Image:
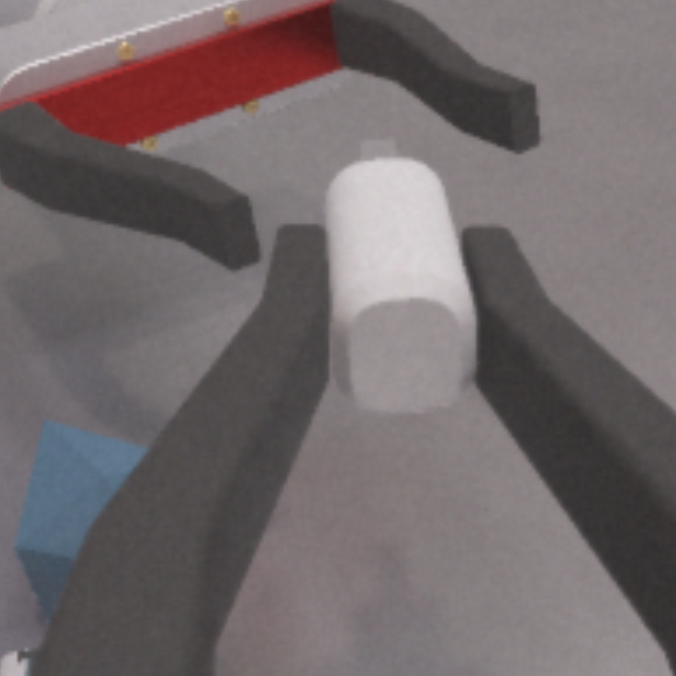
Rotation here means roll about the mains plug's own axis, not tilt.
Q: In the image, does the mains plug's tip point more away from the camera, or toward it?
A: away
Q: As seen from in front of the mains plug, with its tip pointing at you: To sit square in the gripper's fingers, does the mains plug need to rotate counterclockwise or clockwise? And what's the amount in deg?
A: 6 degrees counterclockwise
